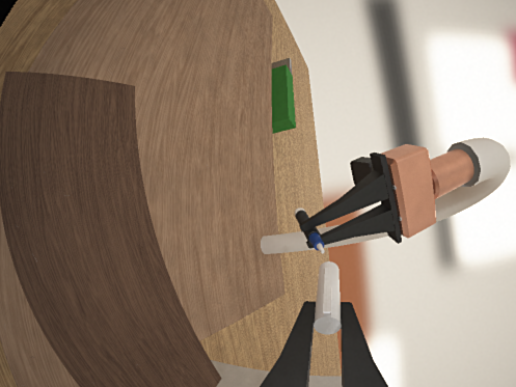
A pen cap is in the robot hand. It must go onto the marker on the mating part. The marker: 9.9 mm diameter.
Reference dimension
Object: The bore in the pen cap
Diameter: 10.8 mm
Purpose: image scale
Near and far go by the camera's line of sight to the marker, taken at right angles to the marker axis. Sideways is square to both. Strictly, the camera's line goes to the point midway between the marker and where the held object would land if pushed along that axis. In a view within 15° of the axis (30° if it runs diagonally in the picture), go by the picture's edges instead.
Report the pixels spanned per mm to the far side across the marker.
1.0
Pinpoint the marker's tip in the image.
(322, 252)
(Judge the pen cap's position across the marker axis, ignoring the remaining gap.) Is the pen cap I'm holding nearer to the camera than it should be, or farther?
It's farther than it should be.
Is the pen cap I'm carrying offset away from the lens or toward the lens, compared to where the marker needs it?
It's offset away from the lens.
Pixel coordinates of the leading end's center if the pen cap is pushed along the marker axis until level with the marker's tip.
(321, 256)
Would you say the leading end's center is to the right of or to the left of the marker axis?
left
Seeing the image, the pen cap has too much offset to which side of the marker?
The left
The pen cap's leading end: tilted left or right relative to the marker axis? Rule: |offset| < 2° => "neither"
right
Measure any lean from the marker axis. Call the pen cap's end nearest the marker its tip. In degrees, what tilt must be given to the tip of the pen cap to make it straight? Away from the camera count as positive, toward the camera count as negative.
-10°
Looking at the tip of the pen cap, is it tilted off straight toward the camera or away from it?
Away
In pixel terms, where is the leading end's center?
(328, 269)
